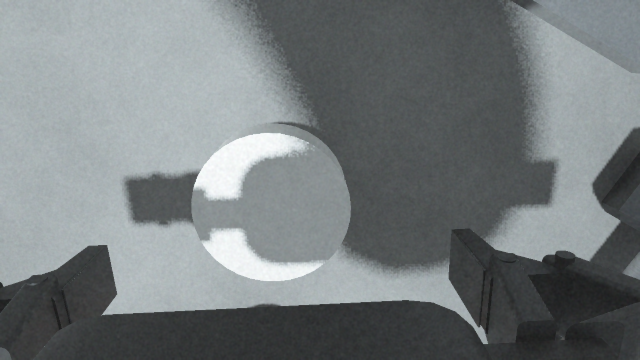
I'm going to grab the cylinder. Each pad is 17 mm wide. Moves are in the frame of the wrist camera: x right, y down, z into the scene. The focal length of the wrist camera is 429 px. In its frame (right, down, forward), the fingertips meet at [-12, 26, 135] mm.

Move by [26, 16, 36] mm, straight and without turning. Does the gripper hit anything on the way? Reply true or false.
false

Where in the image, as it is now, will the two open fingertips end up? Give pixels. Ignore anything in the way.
[222, 292] and [487, 279]

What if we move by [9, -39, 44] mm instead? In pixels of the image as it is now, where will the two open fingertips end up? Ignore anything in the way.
[185, 153] and [438, 142]

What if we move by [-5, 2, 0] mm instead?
[96, 275] and [434, 260]
